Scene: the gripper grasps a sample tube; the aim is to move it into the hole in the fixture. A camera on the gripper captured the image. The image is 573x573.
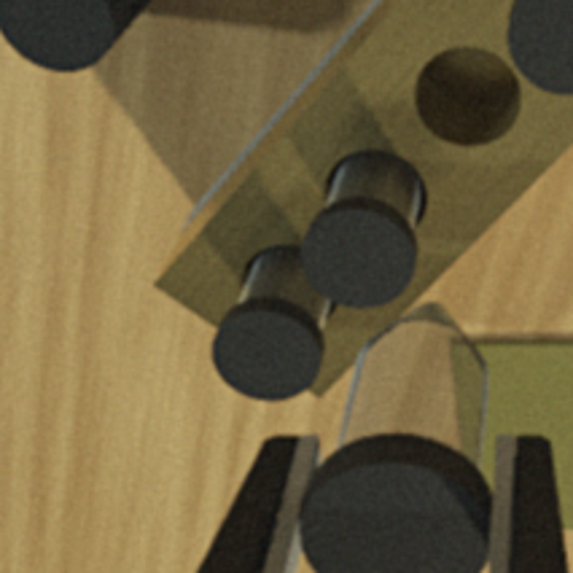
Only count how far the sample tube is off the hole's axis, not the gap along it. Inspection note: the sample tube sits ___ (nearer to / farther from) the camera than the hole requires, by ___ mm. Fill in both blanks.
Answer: Farther from, 1 mm
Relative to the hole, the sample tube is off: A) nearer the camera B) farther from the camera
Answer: B
